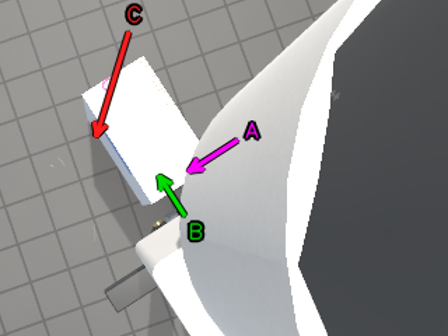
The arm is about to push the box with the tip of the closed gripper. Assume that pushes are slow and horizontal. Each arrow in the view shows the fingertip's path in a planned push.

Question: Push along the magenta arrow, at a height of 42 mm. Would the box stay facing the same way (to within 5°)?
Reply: No
